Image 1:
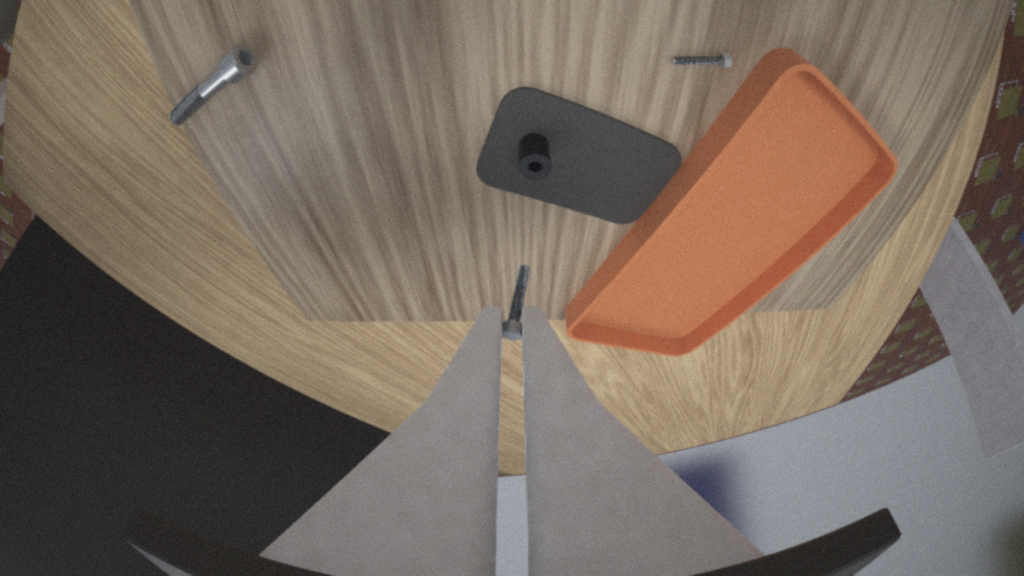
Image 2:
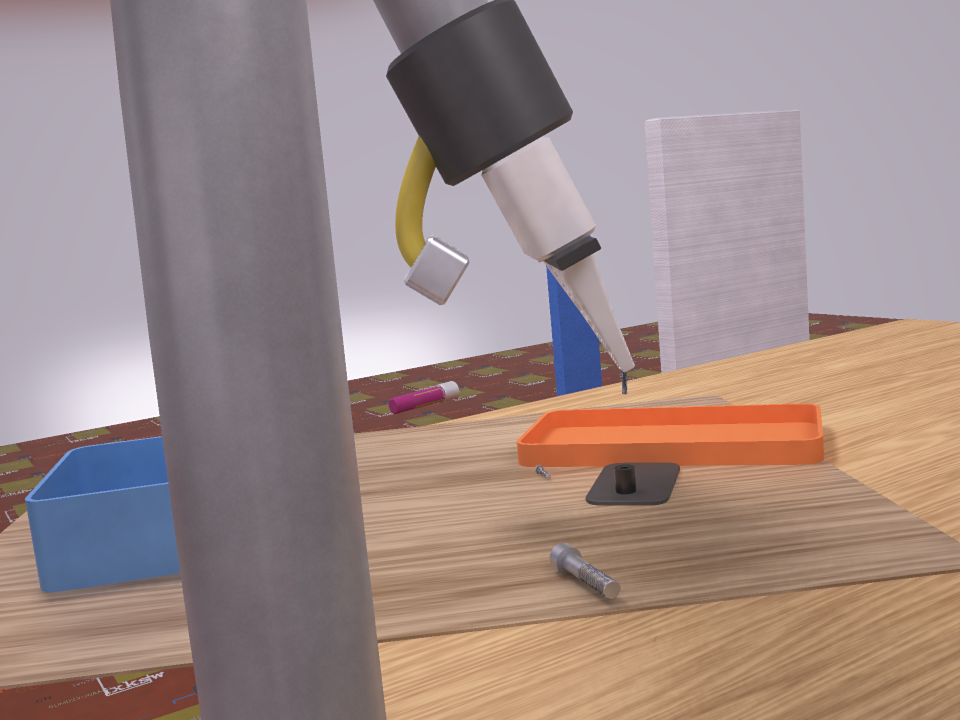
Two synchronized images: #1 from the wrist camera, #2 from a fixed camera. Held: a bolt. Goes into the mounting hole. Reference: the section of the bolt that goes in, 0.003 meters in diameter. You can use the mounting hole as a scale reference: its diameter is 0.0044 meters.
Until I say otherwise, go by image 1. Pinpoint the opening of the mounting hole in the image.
(535, 167)
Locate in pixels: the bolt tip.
(524, 267)
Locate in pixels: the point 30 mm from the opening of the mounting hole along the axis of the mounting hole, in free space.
(539, 231)
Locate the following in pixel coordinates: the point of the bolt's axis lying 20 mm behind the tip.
(511, 333)
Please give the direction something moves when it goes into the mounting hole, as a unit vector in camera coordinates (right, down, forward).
[0.00, -0.80, 0.60]
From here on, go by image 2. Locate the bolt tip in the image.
(624, 393)
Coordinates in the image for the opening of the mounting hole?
(624, 467)
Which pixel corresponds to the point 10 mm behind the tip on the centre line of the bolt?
(624, 375)
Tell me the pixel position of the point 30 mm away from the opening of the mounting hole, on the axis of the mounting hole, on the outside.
(620, 412)
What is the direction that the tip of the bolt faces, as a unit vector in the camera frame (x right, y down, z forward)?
[0.07, 0.94, 0.33]
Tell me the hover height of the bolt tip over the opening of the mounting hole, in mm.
41.0 mm
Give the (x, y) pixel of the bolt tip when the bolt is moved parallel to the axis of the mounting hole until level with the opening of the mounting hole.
(630, 468)
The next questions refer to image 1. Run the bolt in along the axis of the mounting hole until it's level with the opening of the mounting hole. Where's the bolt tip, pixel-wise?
(521, 173)
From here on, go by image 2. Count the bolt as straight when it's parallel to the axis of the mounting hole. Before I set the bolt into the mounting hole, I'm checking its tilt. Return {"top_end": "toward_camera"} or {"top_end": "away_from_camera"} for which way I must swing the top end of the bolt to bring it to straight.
{"top_end": "away_from_camera"}
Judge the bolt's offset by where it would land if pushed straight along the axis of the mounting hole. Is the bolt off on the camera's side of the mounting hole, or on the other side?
the camera's side
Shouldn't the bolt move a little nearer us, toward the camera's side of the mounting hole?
No
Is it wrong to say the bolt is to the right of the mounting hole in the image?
No
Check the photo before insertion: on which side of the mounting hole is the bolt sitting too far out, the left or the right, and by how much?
The right, 3.1 mm
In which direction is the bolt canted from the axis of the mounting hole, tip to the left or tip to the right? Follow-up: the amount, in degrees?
left, 2 degrees
